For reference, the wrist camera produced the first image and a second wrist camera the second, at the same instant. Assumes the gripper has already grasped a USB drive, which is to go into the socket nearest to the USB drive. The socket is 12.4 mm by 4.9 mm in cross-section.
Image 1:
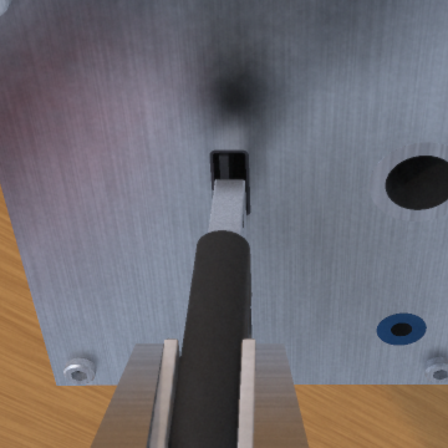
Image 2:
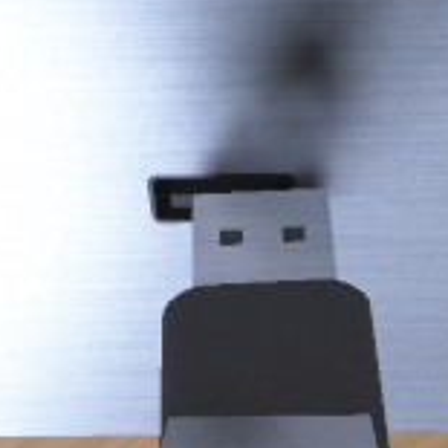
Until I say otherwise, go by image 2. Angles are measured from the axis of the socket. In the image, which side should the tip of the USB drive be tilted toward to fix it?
Right
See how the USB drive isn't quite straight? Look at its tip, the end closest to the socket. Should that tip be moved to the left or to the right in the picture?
Right
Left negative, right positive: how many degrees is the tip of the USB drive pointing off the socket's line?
-3°
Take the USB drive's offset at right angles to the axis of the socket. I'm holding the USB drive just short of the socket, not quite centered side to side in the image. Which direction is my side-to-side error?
Rightward.
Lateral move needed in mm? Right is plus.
-3 mm
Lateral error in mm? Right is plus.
3 mm
